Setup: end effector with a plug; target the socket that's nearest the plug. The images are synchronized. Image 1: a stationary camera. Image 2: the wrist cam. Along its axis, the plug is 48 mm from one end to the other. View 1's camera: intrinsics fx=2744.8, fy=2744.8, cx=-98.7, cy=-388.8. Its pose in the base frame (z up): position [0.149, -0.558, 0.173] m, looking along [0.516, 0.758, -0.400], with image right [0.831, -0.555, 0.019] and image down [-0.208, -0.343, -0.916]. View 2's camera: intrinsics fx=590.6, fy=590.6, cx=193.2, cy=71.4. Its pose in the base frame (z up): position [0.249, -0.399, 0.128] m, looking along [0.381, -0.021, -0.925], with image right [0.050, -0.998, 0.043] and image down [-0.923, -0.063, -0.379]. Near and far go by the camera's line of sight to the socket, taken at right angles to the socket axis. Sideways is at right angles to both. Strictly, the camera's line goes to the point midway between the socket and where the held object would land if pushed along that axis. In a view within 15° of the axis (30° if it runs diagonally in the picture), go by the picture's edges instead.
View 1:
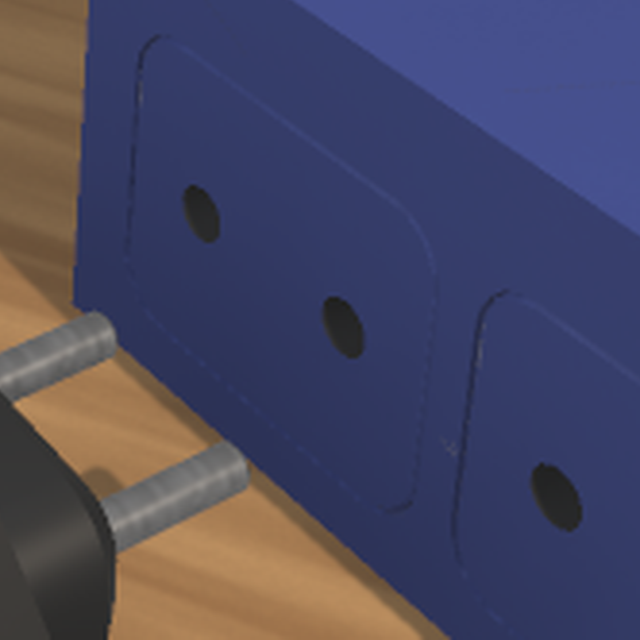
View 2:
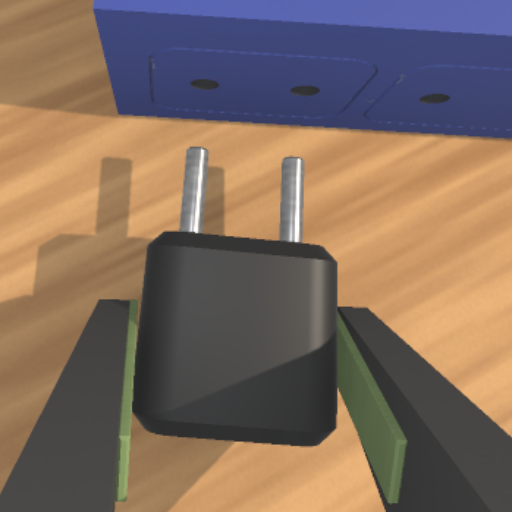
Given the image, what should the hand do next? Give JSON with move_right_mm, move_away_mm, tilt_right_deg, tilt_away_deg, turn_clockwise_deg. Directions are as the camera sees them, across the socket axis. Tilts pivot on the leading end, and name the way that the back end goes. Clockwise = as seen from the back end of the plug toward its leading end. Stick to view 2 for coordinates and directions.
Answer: {"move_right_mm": 1.6, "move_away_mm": -9.5, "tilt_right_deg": 2, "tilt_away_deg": -3, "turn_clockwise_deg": -3}

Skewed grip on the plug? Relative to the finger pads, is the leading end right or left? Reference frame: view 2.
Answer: Right

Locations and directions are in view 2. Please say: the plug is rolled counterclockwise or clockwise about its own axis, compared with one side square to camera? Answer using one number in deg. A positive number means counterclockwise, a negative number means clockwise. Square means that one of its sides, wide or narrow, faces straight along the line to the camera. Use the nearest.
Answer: -9
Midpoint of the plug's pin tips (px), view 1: [170, 396]
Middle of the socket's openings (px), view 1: [270, 269]
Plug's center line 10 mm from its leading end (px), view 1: [76, 440]
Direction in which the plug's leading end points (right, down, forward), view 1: [0.85, -0.24, 0.47]
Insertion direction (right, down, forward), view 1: [0.83, -0.21, 0.52]
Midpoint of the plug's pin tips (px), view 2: [245, 153]
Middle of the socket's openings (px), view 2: [254, 87]
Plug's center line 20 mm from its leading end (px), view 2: [239, 259]
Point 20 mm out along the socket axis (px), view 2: [253, 194]
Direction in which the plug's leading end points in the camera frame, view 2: [0.09, -0.94, 0.33]
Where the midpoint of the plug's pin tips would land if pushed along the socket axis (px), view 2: [246, 104]
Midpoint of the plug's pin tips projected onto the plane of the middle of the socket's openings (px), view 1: [259, 355]

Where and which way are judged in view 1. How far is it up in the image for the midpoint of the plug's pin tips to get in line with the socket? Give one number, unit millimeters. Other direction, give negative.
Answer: +6.4

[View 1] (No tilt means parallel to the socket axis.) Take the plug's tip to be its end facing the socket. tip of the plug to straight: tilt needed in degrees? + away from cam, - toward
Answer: +3°
